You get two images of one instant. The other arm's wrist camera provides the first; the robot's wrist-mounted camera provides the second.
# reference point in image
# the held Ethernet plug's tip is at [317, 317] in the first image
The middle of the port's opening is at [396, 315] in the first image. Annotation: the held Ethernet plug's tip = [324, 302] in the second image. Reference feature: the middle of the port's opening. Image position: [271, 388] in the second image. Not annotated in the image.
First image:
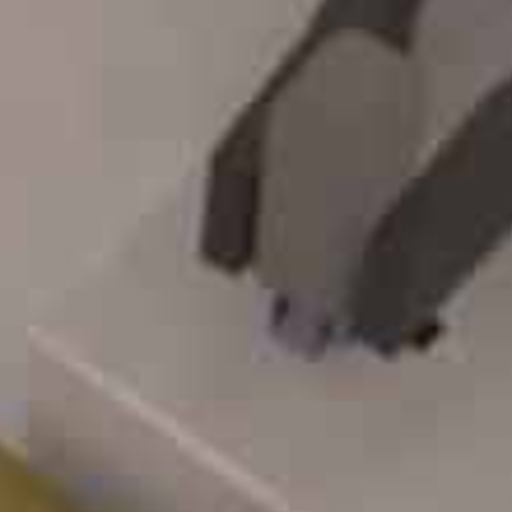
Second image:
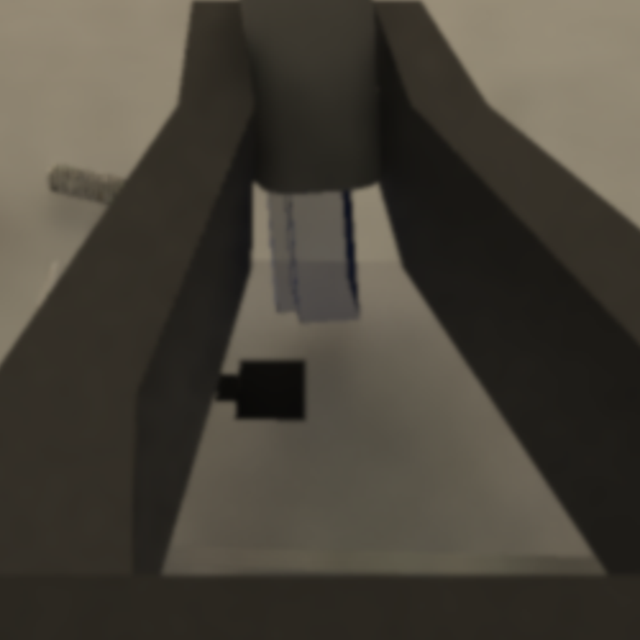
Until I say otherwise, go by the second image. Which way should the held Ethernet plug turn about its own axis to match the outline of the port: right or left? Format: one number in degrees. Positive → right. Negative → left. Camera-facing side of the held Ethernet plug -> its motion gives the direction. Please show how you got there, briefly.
Across its lower end, its midline runs from [285, 305] to [363, 299]
Matched to the port, that would run from [285, 303] to [363, 301]
So it's rolled about 5° right
Final answer: -5

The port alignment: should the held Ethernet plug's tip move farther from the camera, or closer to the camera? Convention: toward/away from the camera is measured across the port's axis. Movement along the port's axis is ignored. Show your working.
The second image: lower end at [324, 302], port at [271, 388]
The first image: lower end at [317, 317], port at [396, 315]
Let g be the gap along the axis, d the offset away from the second image's camera, and s the offset to the right in the second image
s ≈ 6.0 mm
In the second image it looks 9.1 mm out along the axis: 0.87 g + 0.5 d - 0.01 s = 9.1
In the first image it looks -2.2 mm out along the axis: 0.58 g - 0.74 d + 0.34 s = -2.2
Solving: g = 5.0 mm, d = 9.6 mm
Final answer: closer

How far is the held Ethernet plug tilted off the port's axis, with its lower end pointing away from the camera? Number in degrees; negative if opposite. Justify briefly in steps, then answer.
Lower end at [324, 302]
30 mm back along its center line: [307, 40]
If it were straight, that would be at [319, 46]
The difference has a component of 7.9 px farther from the camera
At about 2.79 px/mm, that's 7.9 / 2.79 = 2.8 mm
Its top leans asin(2.8 / 30) = 5° that way, so its lower end points closer to the camera
Final answer: -5

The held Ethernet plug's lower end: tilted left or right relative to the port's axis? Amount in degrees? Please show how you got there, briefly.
Lower end at [324, 302]
30 mm back along its center line: [307, 40]
If it were straight, that would be at [319, 46]
The difference has a component of 12.0 px left
At about 9.15 px/mm, that's 12.0 / 9.15 = 1.3 mm
Its top leans asin(1.3 / 30) = 2° that way, so its lower end points right
Final answer: right, 2°

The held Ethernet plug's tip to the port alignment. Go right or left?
left

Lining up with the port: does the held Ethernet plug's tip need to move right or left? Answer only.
left
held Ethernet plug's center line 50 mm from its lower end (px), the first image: [353, 85]
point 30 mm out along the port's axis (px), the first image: [429, 168]
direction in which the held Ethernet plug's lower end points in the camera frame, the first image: [0.07, 0.48, 0.87]
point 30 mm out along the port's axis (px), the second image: [264, 122]
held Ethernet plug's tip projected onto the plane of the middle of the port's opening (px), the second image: [325, 343]
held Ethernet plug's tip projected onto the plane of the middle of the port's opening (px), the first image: [313, 339]
